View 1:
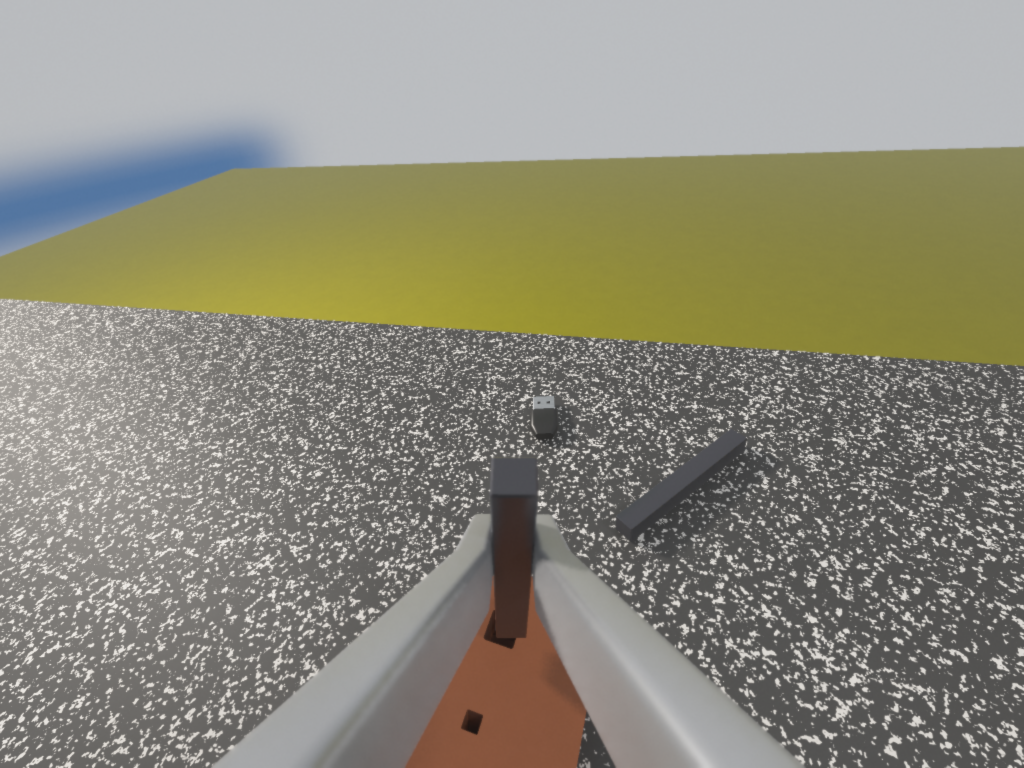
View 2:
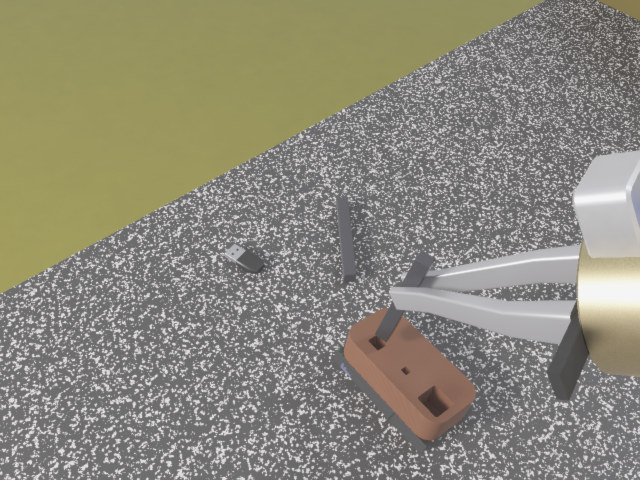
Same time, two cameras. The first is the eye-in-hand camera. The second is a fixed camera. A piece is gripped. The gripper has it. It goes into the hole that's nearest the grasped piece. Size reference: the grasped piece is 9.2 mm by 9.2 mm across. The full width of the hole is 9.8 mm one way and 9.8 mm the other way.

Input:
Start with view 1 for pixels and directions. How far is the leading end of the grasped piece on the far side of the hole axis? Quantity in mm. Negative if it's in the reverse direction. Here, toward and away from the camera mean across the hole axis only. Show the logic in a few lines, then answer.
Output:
View 1: tip at (511, 622), hole at (502, 628)
View 2: tip at (383, 334), hole at (378, 342)
Let g be the gap along the axis, d the offset away from view 1's camera, and s the offset to the right in view 1
s ≈ 2.5 mm
In view 1 it looks 1.9 mm out along the axis: 0.4 g + 0.92 d - 0.02 s = 1.9
In view 2 it looks 5.9 mm out along the axis: 0.63 g + 0.23 d + 0.74 s = 5.9
Solving: g = 6.7 mm, d = -0.8 mm
So: -0.8
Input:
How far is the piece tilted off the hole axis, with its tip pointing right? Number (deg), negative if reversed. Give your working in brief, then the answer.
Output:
Tip at (511, 622)
50 mm back along its center line: (512, 547)
If it were straight, that would be at (519, 527)
The difference has a component of 5.4 px left
At about 4.16 px/mm, that's 5.4 / 4.16 = 1.3 mm
Its tail end leans asin(1.3 / 50) = 1° that way, so its tip points right
So: 1
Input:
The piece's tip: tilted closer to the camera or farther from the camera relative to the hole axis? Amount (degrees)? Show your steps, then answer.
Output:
If it were straight, the piece would be seen about 24° from end-on
It's seen about 18° from end-on
Its tail end leans 24 - 18 = 6° closer to the camera, so its tip points farther from the camera
So: farther, 6 deg
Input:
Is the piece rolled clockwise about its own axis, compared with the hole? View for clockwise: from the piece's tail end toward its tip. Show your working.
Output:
Across its tip, its midline runs from (498, 622) to (524, 622)
Matched to the hole, that would run from (498, 617) to (524, 626)
So it's rolled about 18° counterclockwise
So: no
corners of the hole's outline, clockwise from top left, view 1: (493, 609), (522, 618), (512, 649), (482, 639)
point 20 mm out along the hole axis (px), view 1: (504, 597)
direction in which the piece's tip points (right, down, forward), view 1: [-0.02, 0.71, 0.70]
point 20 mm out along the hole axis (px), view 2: (384, 323)
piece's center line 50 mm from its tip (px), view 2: (408, 289)
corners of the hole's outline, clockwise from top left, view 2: (367, 340), (378, 333), (388, 344), (377, 350)
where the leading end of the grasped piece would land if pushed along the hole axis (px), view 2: (381, 340)
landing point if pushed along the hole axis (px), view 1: (510, 632)
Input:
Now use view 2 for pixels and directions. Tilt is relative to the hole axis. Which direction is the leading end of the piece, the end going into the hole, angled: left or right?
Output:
left
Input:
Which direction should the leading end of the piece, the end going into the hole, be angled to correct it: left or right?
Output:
right
